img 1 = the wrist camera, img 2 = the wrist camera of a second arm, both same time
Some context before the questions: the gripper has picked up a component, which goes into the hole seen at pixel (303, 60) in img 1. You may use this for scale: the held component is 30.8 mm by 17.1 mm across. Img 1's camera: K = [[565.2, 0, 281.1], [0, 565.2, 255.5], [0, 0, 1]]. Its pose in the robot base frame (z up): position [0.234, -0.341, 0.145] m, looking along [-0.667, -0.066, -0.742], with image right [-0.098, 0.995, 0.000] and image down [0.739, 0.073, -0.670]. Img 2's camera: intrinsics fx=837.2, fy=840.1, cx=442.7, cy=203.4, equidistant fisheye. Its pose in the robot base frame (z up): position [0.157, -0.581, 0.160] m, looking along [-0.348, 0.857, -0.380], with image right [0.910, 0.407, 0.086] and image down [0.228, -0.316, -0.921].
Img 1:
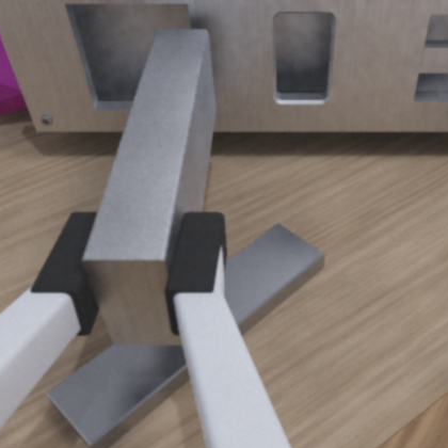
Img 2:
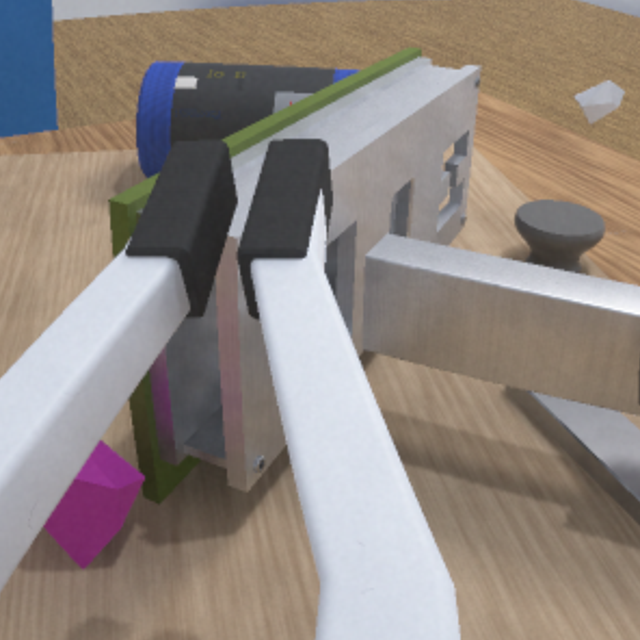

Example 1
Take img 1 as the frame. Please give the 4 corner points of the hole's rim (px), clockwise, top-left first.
[275, 14], [333, 14], [327, 101], [276, 101]

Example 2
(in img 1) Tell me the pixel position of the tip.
[187, 73]

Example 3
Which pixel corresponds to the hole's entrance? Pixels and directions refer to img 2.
[400, 234]

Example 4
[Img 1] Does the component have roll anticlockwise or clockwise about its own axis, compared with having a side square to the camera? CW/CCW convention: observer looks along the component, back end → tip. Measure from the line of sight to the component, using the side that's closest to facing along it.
anticlockwise

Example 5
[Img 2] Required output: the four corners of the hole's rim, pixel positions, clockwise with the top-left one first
[392, 198], [413, 179], [407, 266], [386, 290]

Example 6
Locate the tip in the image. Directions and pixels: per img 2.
[375, 291]

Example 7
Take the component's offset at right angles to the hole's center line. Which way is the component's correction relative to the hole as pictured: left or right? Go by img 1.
Right

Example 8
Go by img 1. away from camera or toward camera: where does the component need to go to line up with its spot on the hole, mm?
toward camera, 5 mm

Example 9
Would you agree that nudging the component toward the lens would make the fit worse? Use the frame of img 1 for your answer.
No

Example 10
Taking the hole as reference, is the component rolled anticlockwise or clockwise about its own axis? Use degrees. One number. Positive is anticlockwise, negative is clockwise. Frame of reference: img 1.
0.0

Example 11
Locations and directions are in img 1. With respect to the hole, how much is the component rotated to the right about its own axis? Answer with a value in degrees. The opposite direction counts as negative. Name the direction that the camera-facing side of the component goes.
0.0

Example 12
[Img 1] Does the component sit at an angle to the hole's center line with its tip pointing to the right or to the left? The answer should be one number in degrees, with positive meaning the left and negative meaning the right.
-0.1

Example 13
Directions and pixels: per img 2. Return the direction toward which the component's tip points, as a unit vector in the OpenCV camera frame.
[-0.95, -0.19, 0.27]

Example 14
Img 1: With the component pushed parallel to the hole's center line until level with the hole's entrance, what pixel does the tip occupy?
[189, 62]

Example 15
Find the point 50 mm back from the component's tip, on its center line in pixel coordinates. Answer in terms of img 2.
[543, 330]

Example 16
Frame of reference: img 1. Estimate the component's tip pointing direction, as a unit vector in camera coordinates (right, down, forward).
[0.00, -0.74, 0.68]

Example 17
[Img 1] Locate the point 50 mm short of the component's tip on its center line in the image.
[167, 164]

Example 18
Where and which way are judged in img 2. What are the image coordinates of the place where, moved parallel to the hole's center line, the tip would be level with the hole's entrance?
[351, 285]

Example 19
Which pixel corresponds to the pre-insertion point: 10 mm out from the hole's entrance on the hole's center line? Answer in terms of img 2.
[428, 240]

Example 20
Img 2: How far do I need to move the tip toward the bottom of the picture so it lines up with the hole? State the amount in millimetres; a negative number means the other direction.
-19

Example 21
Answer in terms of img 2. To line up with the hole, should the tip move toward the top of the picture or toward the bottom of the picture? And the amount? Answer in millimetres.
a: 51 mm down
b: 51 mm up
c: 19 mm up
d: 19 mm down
c
